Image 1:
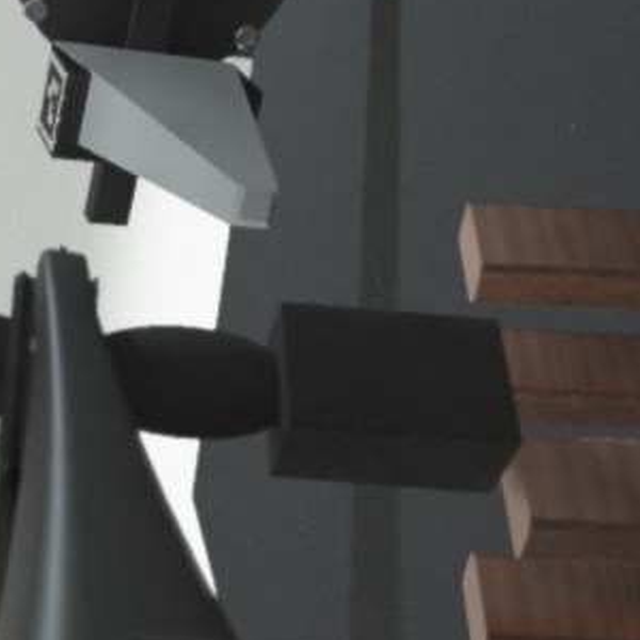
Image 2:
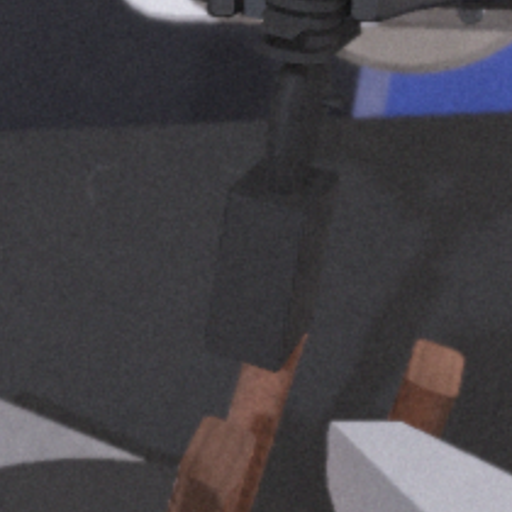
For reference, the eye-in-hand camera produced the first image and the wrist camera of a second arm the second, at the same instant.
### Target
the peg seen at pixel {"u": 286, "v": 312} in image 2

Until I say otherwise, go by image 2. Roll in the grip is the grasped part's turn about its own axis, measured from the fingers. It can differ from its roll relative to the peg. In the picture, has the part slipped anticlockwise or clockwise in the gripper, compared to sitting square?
clockwise
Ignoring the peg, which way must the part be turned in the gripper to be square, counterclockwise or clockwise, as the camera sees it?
It must be turned counterclockwise in the gripper.
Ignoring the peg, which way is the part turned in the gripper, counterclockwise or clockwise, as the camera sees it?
It's turned clockwise in the gripper.
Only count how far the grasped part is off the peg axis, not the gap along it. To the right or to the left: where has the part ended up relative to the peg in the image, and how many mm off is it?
To the left, 2.9 mm
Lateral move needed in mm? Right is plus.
2.9 mm
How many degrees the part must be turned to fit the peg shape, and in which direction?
6° counterclockwise
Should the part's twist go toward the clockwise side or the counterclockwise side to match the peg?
counterclockwise
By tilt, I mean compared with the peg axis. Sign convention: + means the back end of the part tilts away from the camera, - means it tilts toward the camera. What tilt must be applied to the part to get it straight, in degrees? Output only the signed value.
-3
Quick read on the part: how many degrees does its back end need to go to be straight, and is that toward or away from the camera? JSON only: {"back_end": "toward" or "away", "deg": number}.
{"back_end": "toward", "deg": 3}
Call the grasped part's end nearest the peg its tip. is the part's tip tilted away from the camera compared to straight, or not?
no
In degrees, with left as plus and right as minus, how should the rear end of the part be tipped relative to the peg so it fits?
-6°
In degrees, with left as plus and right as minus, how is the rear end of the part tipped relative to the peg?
+6°
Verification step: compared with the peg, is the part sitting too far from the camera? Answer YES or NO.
NO
